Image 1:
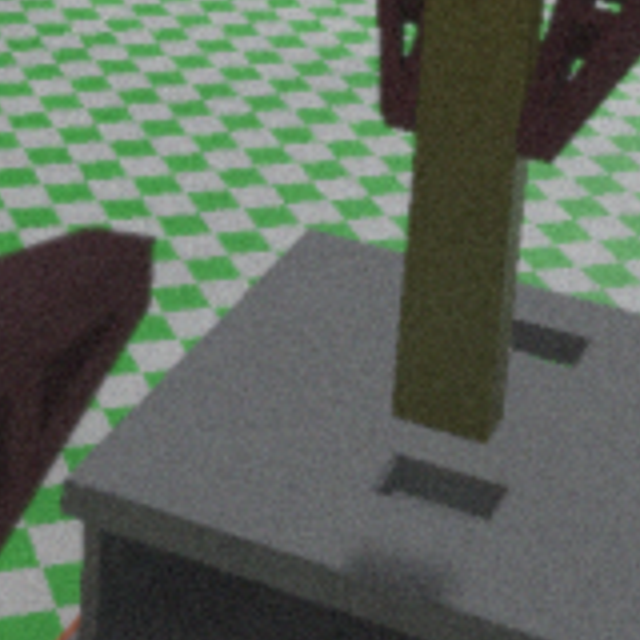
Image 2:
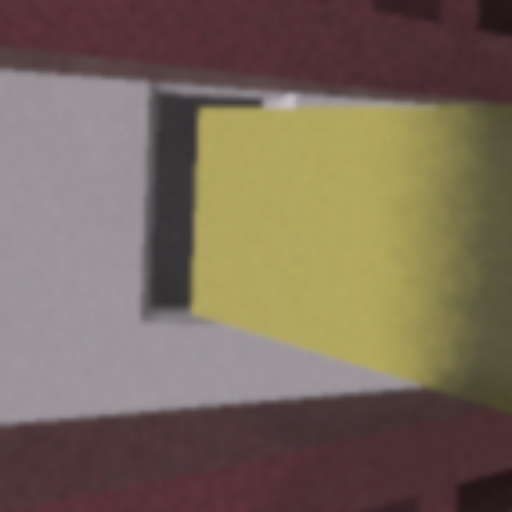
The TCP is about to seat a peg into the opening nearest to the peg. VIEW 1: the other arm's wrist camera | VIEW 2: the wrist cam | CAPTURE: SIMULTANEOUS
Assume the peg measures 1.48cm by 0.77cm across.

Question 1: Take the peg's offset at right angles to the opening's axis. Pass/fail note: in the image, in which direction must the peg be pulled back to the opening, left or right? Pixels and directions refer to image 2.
Right
